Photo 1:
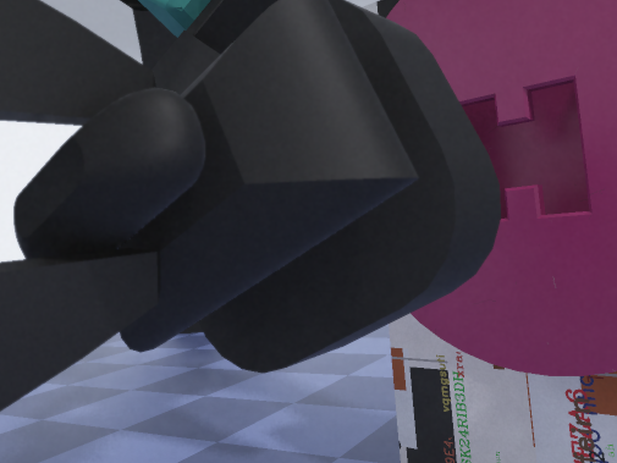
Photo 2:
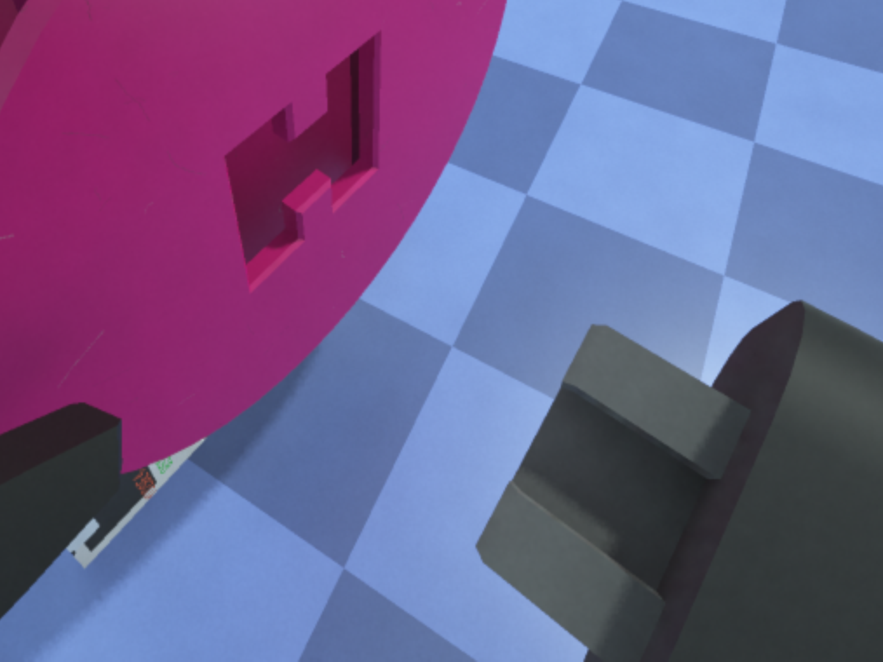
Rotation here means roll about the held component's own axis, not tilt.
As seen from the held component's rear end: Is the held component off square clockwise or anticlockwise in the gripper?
Anticlockwise
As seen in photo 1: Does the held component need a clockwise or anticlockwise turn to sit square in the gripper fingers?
Clockwise
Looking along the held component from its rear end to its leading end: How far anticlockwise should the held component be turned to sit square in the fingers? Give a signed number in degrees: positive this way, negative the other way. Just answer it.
-29
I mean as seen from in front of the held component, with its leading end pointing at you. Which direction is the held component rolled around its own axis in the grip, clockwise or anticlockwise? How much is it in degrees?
Clockwise, 29°
